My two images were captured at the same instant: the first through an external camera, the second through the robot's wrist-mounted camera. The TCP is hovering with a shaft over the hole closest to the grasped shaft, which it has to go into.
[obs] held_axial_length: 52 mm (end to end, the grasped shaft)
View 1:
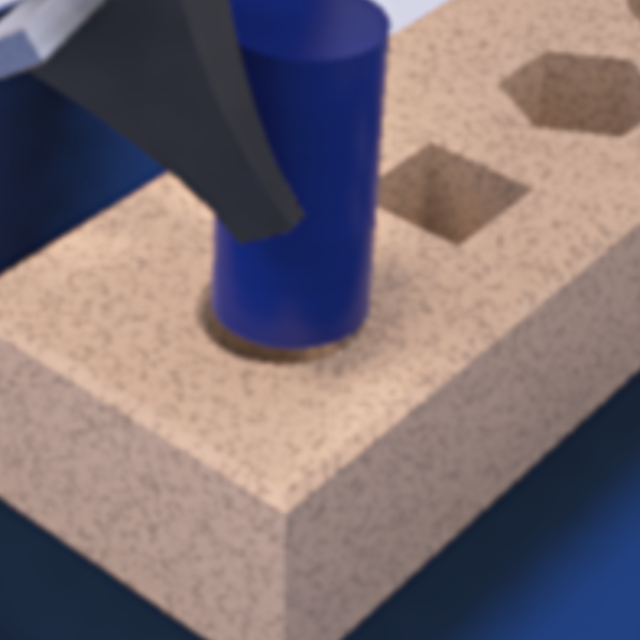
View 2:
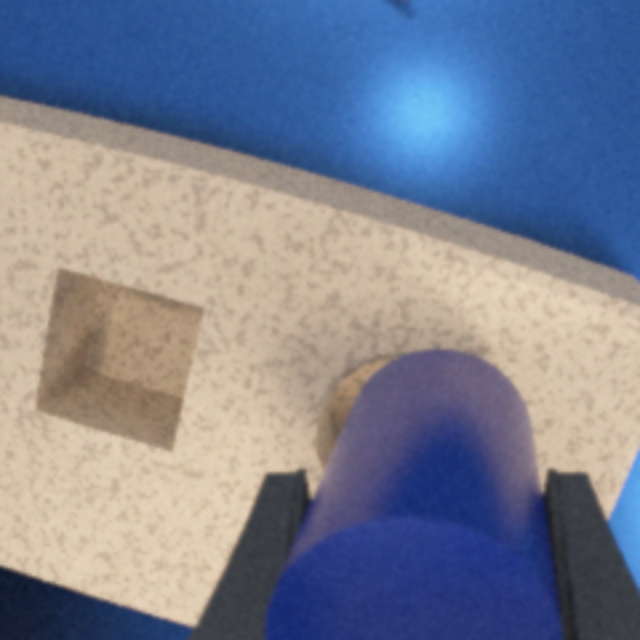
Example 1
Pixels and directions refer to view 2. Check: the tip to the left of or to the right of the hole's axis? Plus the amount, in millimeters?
Right, 5.1 mm

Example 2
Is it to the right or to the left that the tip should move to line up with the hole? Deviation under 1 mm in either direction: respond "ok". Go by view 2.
Left

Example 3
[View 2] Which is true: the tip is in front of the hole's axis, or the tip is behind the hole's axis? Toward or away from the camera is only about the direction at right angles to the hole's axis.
In front

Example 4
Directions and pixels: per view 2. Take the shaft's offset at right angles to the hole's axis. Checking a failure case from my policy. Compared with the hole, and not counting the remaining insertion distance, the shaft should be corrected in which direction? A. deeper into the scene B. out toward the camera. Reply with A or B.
A

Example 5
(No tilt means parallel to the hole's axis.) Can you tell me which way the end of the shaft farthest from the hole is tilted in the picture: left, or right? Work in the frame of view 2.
Left

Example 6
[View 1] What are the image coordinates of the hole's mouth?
[281, 309]

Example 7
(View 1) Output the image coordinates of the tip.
[290, 301]

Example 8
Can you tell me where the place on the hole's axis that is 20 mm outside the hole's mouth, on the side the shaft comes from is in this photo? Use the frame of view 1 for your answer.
[282, 213]

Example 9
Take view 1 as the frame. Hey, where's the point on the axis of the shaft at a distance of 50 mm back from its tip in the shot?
[304, 33]

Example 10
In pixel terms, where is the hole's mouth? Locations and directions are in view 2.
[404, 445]

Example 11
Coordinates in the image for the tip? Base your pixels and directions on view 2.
[439, 438]

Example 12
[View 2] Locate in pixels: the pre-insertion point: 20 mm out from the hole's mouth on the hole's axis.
[401, 503]

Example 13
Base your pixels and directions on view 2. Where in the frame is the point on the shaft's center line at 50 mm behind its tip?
[413, 636]

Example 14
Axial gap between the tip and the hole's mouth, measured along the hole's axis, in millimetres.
6.7 mm

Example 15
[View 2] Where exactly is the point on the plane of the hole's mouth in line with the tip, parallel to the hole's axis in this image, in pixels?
[439, 422]

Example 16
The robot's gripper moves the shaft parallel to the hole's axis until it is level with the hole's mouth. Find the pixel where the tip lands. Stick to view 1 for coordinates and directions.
[290, 332]

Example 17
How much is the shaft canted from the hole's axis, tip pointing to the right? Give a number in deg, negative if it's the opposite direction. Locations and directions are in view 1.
-2

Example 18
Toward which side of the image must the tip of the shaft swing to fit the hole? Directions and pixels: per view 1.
Right

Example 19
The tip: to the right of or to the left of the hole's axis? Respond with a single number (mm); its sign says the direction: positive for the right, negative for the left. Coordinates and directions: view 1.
1.5

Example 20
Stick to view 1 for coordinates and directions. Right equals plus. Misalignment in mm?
1.5 mm
